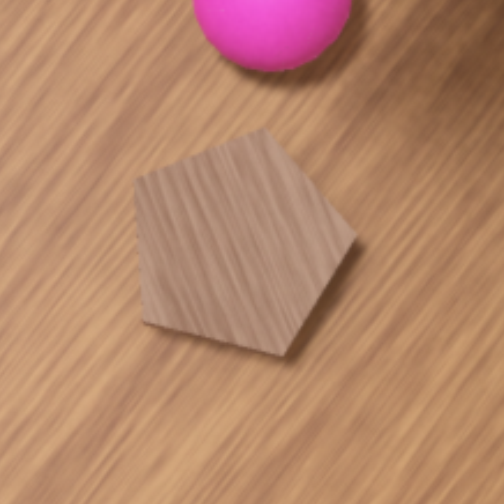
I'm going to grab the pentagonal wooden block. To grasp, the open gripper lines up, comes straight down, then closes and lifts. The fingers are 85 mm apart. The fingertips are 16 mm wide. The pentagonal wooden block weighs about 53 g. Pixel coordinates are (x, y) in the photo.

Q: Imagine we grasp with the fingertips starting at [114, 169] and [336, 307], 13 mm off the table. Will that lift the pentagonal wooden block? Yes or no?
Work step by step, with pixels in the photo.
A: Way in: clear.
The fingers overlap it by 12 mm from their tips.
Width at the pads: 69 mm
Once gripped, the pads press on it head-on.
Weight: about 53 g
Center of mass: [233, 247], 3 mm horizontally from the middle of where it's gripped
The pads can hold that.
Answer: Yes
